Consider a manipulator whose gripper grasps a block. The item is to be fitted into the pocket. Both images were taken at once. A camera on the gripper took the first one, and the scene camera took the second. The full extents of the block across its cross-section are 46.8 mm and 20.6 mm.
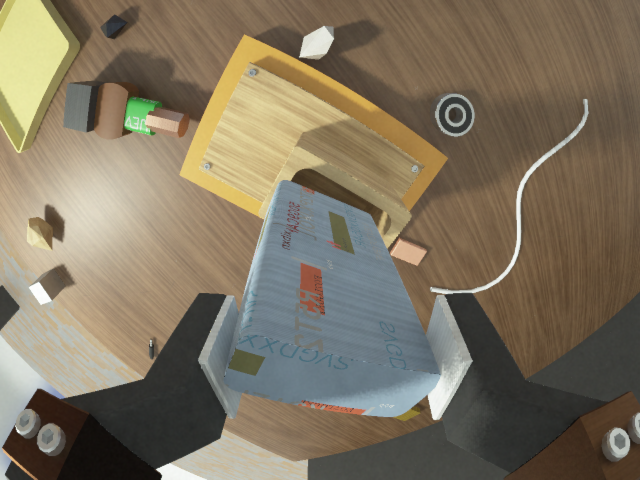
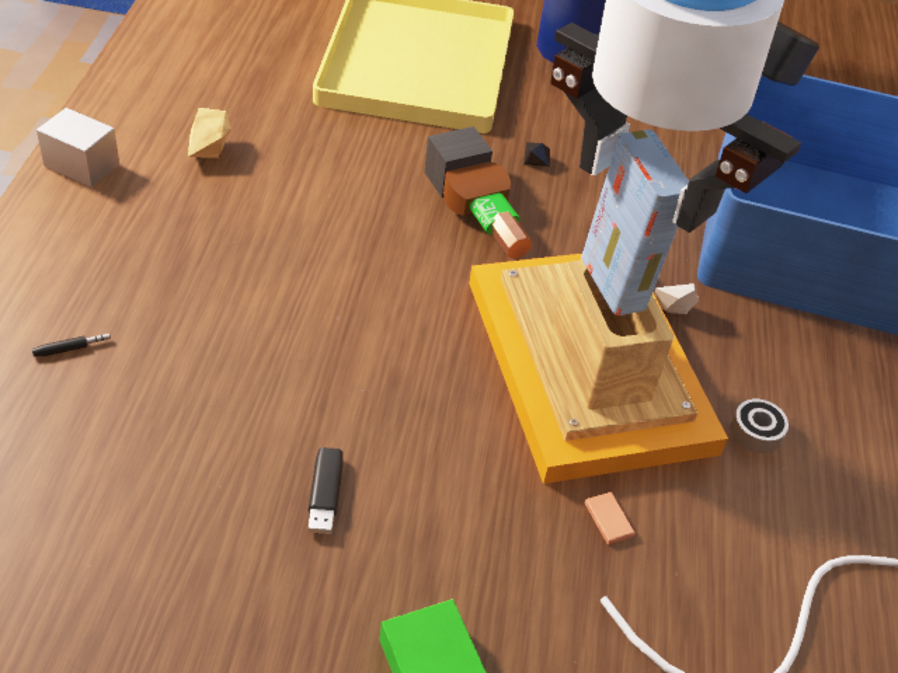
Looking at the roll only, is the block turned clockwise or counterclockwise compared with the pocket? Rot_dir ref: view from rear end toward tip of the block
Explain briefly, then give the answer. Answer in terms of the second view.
Across its tip, its midline runs from (596, 285) to (630, 278)
Matched to the pocket, that would run from (596, 283) to (630, 280)
So it's rolled about 6° counterclockwise
Answer: Counterclockwise
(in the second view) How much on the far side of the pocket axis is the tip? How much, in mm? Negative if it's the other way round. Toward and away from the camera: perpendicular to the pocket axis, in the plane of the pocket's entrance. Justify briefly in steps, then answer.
The second view: tip at (613, 281), pocket at (619, 299)
The first view: tip at (320, 216), pocket at (336, 214)
Let g be the gap along the axis, d the offset away from the second view's camera, and s the offset to the right in the second view
s ≈ -5.7 mm
In the second view it looks 8.2 mm out along the axis: 0.72 g + 0.69 d = 8.2
In the first view it looks -0.1 mm out along the axis: 0.4 g - 0.85 d - 0.34 s = -0.1
Solving: g = 6.3 mm, d = 5.3 mm
Answer: 5.3
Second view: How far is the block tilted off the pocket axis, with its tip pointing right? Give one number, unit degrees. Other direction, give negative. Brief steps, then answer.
Tip at (613, 281)
50 mm back along its center line: (636, 216)
If it were straight, that would be at (632, 213)
The difference has a component of 4.5 px right
At about 1.95 px/mm, that's 4.5 / 1.95 = 2.3 mm
Its rear end leans asin(2.3 / 50) = 3° that way, so its tip points left
Answer: -3
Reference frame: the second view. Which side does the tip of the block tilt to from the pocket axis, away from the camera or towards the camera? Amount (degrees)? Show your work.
Tip at (613, 281)
50 mm back along its center line: (636, 216)
If it were straight, that would be at (632, 213)
The difference has a component of 2.0 px towards the camera
At about 1.24 px/mm, that's 2.0 / 1.24 = 1.6 mm
Its rear end leans asin(1.6 / 50) = 2° that way, so its tip points away from the camera
Answer: Away, 2°
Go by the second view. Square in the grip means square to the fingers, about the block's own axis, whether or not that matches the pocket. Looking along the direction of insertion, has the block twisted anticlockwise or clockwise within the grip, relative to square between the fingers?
clockwise
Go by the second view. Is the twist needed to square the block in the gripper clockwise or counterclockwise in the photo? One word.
counterclockwise
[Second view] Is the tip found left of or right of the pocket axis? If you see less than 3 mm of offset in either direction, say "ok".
Left
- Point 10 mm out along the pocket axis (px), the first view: (336, 223)
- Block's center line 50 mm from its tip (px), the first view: (327, 283)
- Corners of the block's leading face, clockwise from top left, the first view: (280, 177), (374, 216), (354, 251), (264, 217)
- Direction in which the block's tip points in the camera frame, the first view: [-0.05, -0.48, 0.87]
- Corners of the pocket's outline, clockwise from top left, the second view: (580, 268), (626, 262), (660, 331), (612, 337)
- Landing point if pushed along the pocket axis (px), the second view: (611, 289)
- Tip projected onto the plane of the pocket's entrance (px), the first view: (320, 211)
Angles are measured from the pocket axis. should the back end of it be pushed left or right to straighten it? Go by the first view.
left
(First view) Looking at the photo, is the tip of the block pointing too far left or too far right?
It's pointing too far left.
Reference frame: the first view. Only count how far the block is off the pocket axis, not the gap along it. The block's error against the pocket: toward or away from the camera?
Toward
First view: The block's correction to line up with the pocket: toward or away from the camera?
Away
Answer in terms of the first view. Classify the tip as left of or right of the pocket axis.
Left
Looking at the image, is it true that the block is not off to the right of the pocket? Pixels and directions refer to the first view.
Yes
